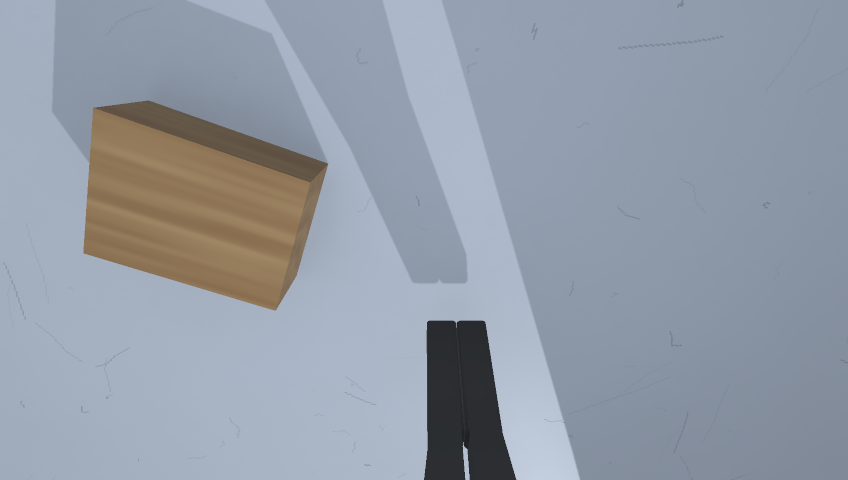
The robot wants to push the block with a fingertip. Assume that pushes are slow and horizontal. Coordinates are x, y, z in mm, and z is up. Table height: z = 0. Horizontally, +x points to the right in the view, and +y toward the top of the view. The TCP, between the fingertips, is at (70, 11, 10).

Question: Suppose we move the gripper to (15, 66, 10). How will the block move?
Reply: It slides, and turns counterclockwise by about 40° (seen from above).

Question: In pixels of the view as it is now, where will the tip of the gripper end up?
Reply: (240, 138)

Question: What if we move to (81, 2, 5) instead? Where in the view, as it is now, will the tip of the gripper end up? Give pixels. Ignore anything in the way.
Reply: (489, 343)

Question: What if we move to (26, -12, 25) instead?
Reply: (303, 428)

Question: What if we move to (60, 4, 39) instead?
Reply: (422, 421)
